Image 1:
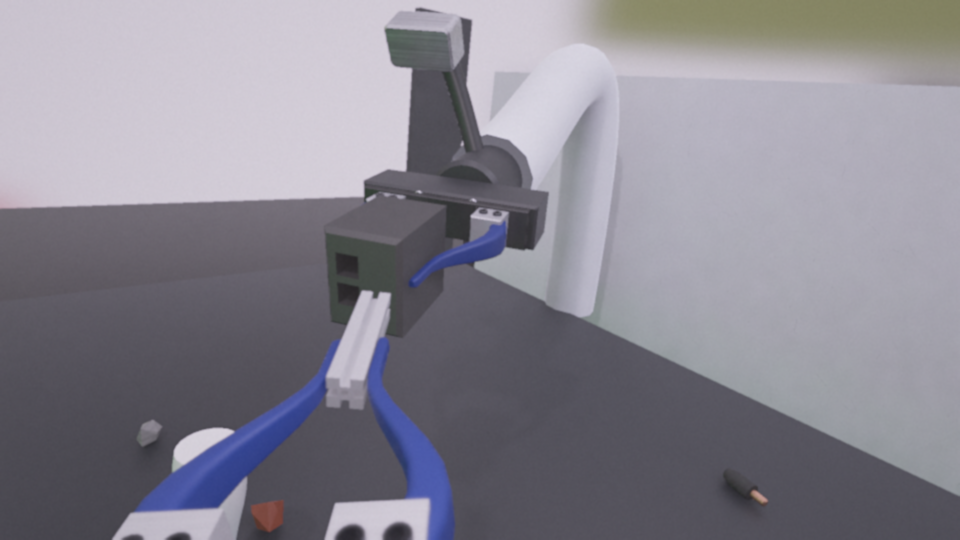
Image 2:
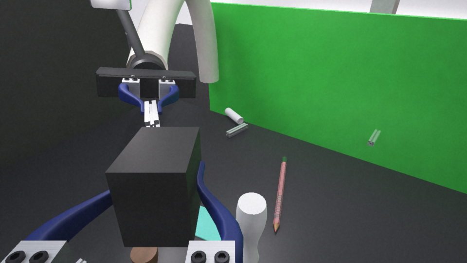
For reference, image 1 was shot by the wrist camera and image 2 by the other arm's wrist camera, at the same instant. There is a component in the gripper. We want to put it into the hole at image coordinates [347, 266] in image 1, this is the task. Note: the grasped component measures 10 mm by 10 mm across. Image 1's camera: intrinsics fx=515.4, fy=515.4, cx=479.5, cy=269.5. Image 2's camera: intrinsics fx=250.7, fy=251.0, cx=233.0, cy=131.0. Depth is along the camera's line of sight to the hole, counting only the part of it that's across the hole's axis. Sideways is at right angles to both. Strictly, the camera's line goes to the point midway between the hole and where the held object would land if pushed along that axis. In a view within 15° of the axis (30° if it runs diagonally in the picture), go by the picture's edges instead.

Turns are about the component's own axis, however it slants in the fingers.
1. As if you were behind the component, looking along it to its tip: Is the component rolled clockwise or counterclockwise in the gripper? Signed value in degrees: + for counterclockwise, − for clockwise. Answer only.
-9
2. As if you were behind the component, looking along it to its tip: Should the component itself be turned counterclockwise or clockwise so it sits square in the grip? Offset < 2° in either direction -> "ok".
counterclockwise
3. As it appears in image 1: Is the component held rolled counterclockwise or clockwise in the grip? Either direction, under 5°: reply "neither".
clockwise
